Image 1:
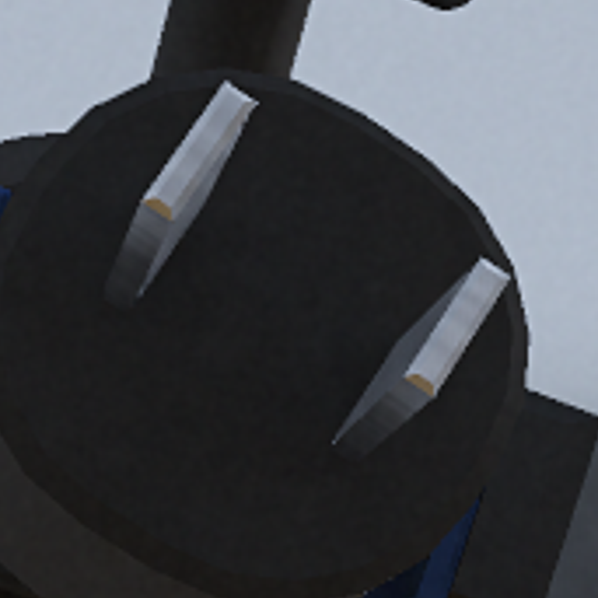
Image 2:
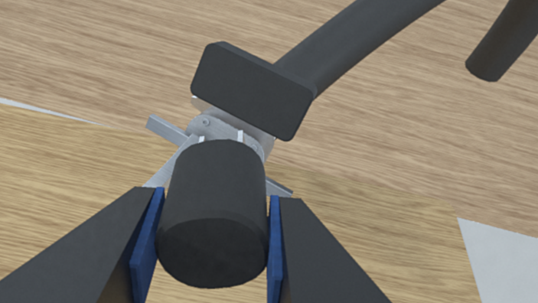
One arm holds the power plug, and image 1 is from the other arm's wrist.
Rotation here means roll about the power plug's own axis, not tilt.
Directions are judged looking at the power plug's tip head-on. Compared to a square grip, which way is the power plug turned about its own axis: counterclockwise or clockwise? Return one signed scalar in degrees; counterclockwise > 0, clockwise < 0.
-13
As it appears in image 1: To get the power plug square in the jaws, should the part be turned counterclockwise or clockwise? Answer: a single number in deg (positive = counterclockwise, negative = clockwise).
13
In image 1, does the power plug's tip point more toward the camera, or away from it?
Toward
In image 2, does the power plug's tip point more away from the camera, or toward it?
Away
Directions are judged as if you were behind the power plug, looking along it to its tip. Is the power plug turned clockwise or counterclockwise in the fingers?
Counterclockwise
